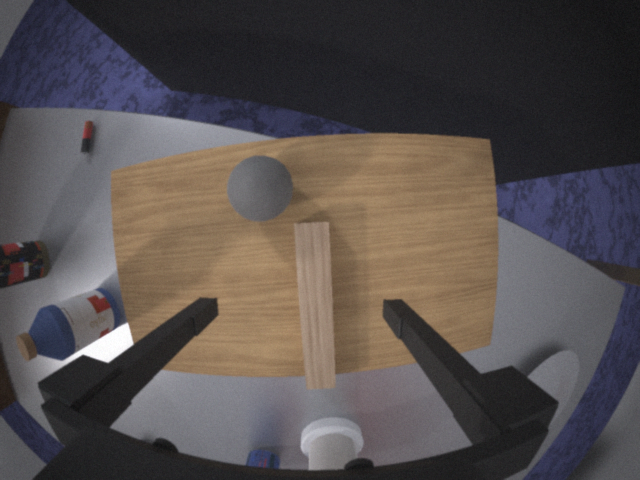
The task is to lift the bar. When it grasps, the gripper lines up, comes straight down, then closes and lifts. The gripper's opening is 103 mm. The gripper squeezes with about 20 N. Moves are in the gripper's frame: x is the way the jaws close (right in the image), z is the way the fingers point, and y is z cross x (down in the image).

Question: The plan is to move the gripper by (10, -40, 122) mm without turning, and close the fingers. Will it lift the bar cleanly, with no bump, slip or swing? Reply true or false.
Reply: true

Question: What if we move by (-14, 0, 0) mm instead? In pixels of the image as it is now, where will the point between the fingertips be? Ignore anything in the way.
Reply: (275, 308)

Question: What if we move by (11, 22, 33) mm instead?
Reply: (317, 321)

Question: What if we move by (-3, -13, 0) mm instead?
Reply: (293, 288)

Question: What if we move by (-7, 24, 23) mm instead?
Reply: (291, 329)

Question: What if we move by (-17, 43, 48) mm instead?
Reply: (282, 337)

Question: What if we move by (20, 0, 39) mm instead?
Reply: (328, 292)

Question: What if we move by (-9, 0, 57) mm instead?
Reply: (291, 286)

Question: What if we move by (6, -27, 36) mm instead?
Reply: (309, 257)
